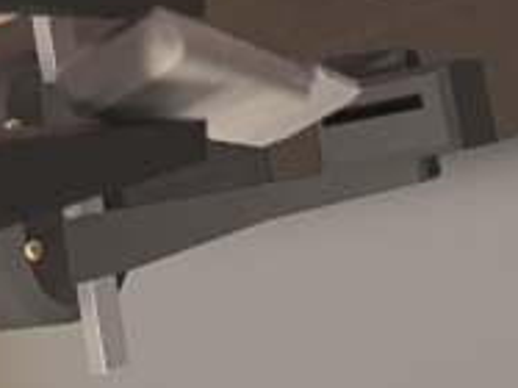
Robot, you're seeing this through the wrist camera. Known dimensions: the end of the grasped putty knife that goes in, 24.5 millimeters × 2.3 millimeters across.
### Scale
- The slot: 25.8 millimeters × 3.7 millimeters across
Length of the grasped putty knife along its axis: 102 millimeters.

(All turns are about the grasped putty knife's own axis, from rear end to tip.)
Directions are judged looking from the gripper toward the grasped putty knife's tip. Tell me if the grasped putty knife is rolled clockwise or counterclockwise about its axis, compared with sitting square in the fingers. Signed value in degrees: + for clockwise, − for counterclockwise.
-29

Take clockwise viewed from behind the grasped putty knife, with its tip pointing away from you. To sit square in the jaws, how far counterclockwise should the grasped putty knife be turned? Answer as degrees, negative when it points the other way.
-29

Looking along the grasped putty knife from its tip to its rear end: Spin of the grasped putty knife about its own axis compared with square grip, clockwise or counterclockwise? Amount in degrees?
clockwise, 29°

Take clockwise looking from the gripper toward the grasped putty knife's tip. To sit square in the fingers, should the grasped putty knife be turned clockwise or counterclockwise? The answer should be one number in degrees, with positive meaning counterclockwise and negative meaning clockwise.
-29
